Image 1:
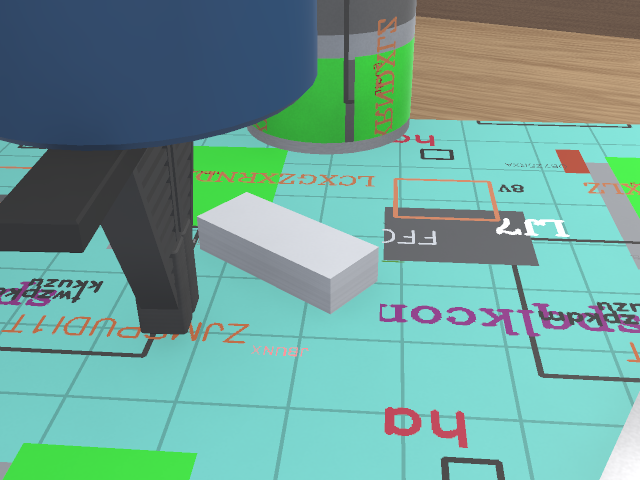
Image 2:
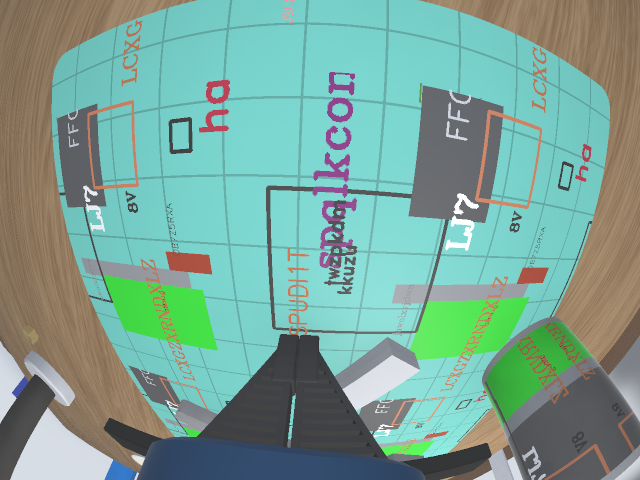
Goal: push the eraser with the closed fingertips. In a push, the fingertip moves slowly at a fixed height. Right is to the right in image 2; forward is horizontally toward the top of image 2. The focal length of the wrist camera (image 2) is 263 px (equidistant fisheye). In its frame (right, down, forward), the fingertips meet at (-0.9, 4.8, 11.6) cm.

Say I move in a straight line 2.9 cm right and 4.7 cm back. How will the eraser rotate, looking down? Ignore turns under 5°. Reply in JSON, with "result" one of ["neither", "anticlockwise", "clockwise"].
{"result": "anticlockwise"}
